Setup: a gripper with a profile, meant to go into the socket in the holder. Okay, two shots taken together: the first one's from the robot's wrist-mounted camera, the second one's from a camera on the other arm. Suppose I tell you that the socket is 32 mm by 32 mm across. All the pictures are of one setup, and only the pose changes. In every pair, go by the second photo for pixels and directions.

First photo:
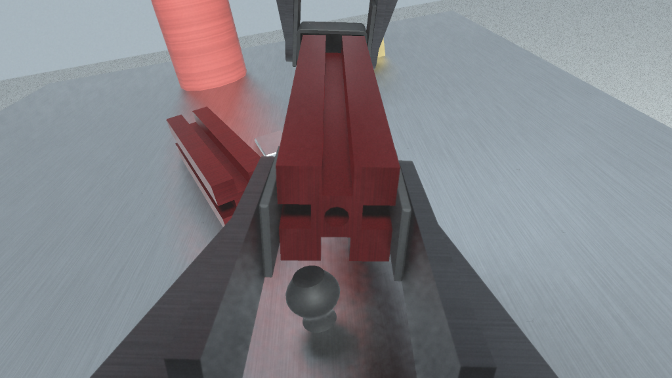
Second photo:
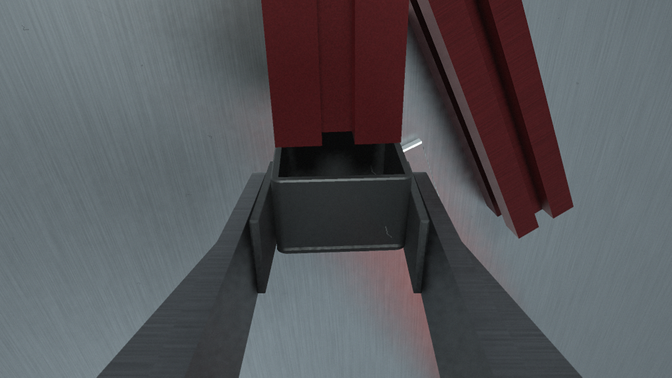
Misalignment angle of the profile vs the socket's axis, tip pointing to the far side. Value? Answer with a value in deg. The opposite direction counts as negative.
-2.4
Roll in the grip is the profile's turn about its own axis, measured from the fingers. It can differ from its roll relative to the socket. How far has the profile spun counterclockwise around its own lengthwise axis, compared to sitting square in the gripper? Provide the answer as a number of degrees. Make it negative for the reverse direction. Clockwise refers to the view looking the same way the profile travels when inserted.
-0.1
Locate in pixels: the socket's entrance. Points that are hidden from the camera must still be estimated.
(338, 147)

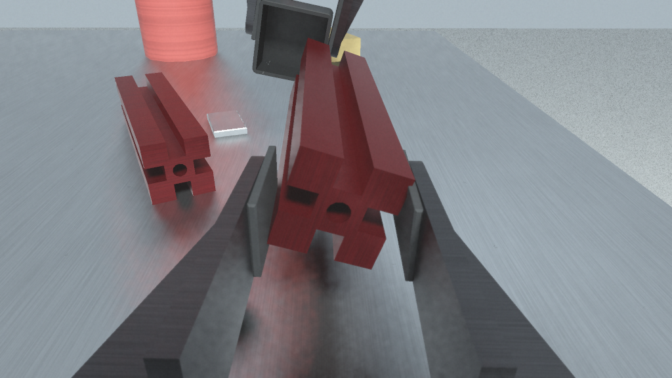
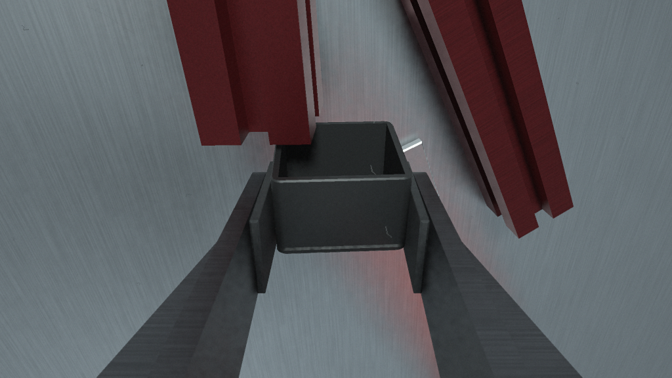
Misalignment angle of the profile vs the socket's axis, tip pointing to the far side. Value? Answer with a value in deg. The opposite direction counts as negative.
-0.4
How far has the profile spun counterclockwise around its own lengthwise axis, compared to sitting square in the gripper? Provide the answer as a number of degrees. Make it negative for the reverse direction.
-17.8
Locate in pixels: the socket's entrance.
(338, 147)

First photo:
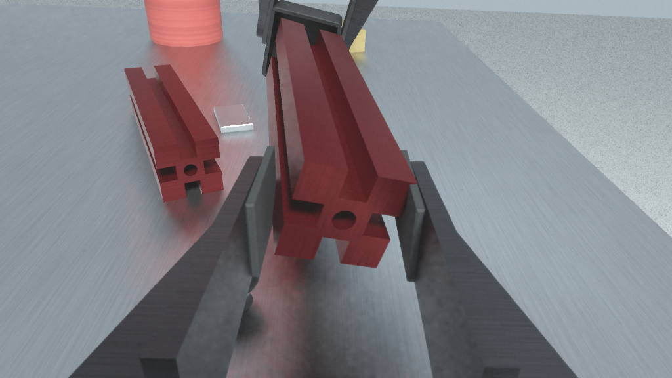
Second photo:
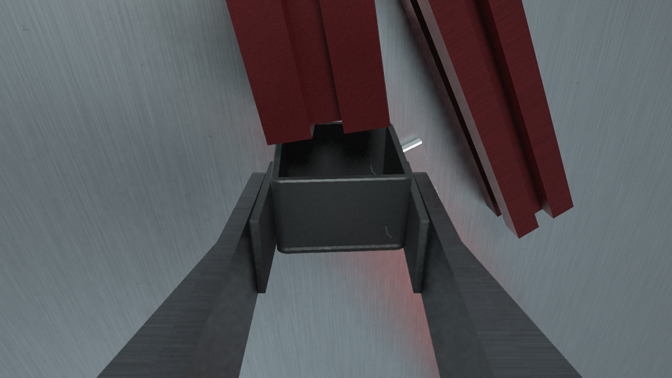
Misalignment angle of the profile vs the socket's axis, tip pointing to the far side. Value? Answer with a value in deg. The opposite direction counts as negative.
-1.0
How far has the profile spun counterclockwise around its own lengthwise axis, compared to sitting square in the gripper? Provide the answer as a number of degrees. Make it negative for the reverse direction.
-16.7
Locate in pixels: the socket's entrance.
(338, 147)

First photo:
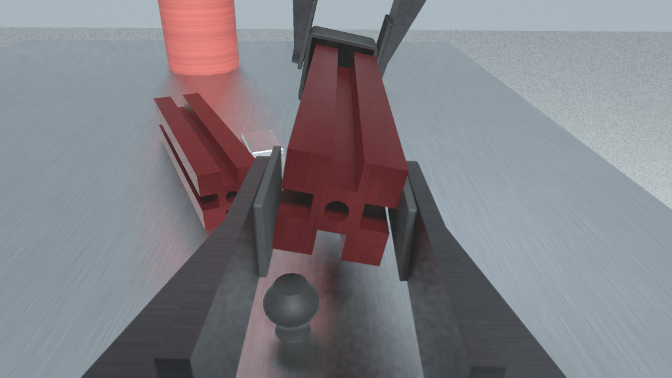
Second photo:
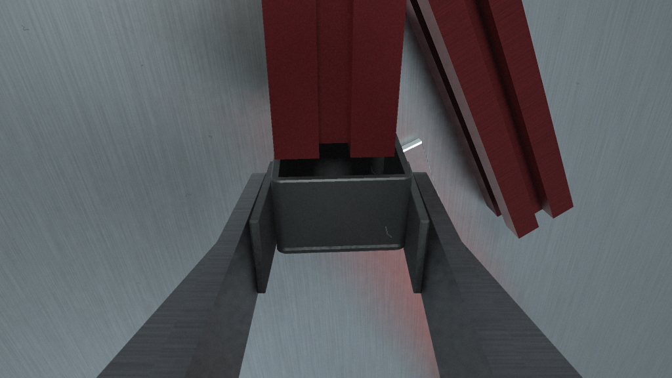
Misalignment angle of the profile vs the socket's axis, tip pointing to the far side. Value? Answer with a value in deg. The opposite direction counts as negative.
0.0
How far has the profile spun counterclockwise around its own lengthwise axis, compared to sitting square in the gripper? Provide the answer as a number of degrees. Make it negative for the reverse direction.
-9.7
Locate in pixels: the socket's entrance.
(338, 147)

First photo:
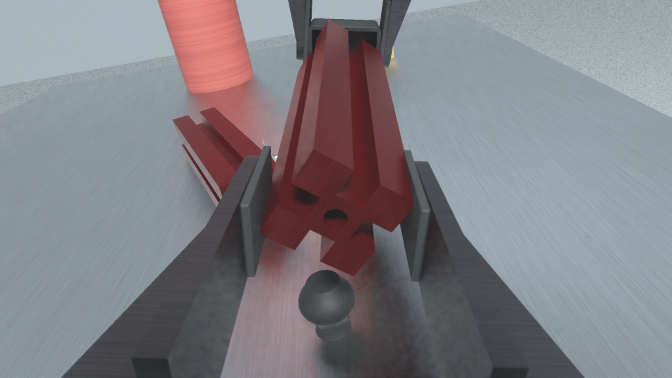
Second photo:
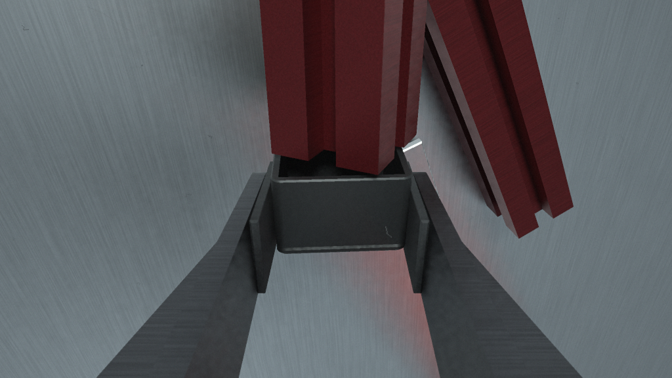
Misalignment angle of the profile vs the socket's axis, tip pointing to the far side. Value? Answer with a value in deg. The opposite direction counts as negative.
-4.6
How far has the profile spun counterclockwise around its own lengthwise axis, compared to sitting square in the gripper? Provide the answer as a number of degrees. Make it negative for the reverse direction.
-29.5
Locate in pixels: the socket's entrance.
(338, 147)
